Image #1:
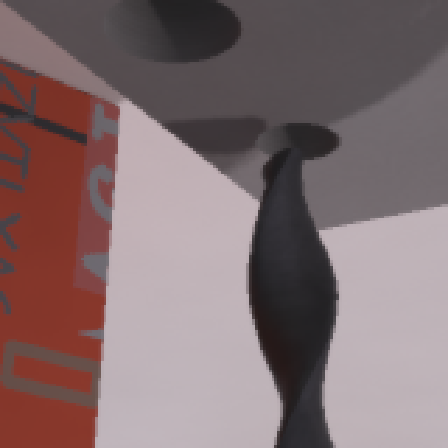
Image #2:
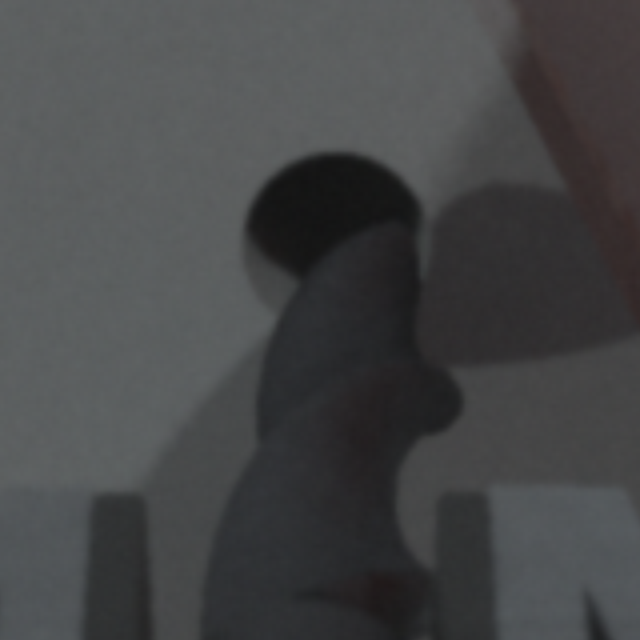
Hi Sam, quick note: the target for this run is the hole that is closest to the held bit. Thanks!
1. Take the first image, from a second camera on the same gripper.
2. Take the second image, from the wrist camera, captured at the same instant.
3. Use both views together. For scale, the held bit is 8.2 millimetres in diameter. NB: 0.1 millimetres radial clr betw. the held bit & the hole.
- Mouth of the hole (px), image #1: (298,142)
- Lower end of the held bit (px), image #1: (282,165)
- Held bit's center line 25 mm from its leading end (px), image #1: (305,437)
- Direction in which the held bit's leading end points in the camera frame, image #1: [-0.07, -0.82, 0.57]
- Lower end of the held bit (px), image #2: (374,312)
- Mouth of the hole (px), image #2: (335,244)
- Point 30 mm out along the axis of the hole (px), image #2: (340,482)
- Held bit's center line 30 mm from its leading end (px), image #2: (332,571)
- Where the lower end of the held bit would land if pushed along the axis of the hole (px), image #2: (373,289)
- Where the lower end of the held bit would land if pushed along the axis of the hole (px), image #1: (282,133)
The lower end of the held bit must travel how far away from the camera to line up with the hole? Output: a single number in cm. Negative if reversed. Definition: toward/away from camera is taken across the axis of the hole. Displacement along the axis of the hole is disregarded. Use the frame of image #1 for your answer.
0.20
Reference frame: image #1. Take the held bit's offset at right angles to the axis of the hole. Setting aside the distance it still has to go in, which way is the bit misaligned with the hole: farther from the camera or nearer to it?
Nearer
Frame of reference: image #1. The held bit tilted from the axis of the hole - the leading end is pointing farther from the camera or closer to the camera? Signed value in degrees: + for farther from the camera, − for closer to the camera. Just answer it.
-1
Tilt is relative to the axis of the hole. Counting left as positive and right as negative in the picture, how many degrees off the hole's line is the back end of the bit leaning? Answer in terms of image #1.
-4°
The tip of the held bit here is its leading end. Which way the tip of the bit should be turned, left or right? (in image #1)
It should be turned to the right.
